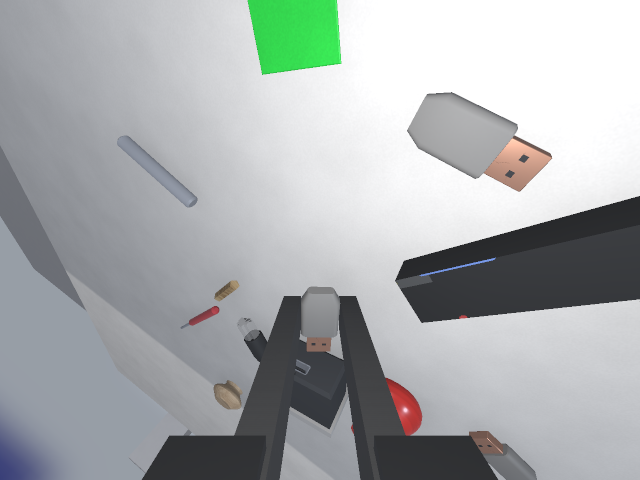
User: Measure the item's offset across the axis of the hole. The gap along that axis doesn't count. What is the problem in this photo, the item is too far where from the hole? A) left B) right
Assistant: B

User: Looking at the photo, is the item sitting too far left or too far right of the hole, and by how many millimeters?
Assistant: Too far right, 11.4 mm

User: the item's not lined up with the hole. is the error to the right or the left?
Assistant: to the right

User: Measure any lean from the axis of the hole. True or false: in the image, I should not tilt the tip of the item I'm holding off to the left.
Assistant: True

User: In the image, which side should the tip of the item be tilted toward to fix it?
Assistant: Right

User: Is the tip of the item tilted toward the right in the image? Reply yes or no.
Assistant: no

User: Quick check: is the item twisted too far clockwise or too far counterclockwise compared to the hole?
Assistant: counterclockwise

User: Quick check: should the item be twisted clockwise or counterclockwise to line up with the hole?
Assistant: clockwise

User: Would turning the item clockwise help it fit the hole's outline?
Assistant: Yes.

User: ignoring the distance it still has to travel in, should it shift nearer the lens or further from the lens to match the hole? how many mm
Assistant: further from the lens, 10.3 mm

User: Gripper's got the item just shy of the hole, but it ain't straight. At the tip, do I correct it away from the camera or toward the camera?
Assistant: Away
